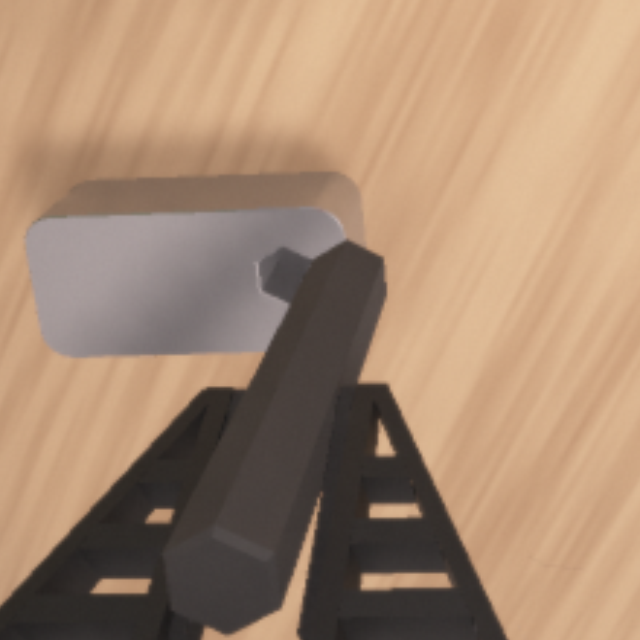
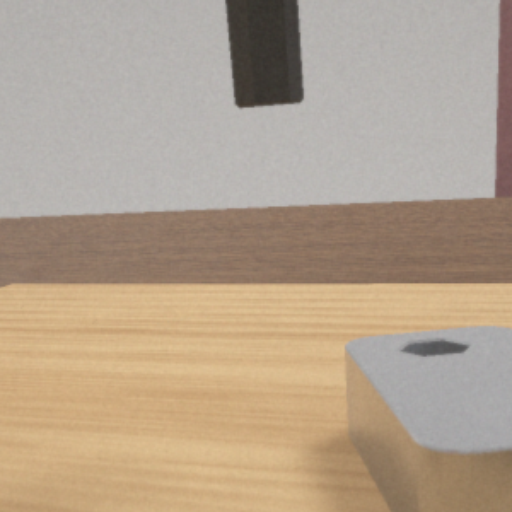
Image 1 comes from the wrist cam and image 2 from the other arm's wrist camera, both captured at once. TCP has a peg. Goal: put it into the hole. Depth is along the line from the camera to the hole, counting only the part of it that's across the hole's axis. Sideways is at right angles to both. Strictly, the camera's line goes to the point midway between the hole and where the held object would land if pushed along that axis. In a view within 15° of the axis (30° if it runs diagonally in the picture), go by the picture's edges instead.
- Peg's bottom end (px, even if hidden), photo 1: (351, 274)
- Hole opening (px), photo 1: (286, 276)
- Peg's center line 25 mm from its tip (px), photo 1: (310, 372)
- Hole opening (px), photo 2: (434, 346)
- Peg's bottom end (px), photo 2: (269, 105)
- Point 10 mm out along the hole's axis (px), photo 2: (434, 291)
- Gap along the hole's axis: 42.8 mm
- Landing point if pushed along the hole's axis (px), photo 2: (285, 330)
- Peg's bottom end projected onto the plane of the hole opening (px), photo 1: (394, 163)
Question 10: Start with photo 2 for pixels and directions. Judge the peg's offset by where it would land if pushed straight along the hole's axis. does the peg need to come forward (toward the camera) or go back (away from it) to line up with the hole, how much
forward, 20.5 mm
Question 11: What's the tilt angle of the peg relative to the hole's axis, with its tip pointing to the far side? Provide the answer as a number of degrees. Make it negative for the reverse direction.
1
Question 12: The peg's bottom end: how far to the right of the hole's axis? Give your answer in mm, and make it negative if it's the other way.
-29.0
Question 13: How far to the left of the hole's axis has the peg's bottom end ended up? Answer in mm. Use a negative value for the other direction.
29.0
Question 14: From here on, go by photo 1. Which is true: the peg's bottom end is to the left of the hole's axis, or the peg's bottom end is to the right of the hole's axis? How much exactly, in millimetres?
10.6 mm right
